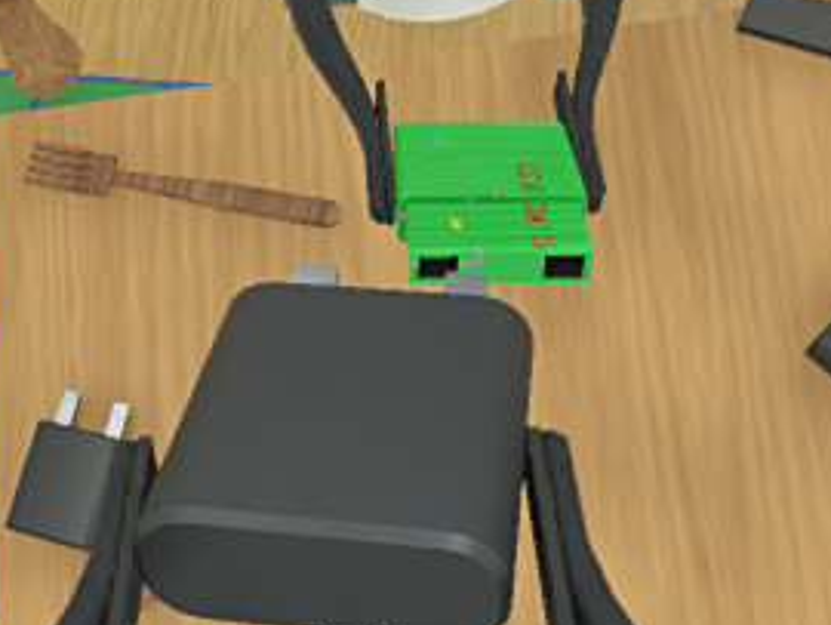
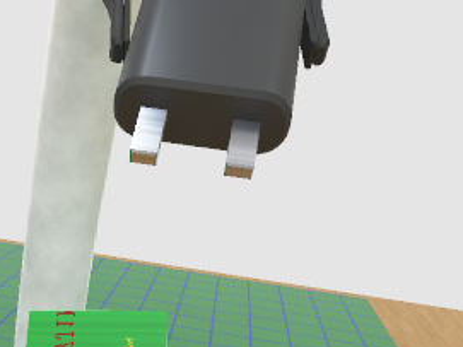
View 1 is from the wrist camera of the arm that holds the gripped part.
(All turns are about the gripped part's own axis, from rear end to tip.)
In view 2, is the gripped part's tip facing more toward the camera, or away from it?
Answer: Toward
